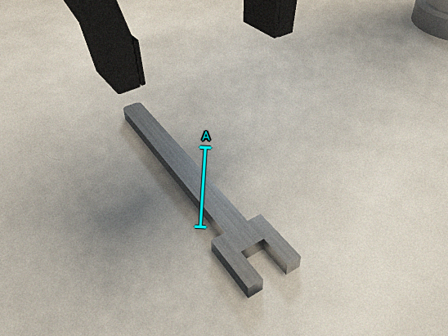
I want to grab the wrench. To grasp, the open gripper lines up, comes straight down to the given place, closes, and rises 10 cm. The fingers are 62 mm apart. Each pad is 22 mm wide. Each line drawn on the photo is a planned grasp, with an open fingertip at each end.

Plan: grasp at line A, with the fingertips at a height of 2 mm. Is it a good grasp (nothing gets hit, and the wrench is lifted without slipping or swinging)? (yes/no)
no
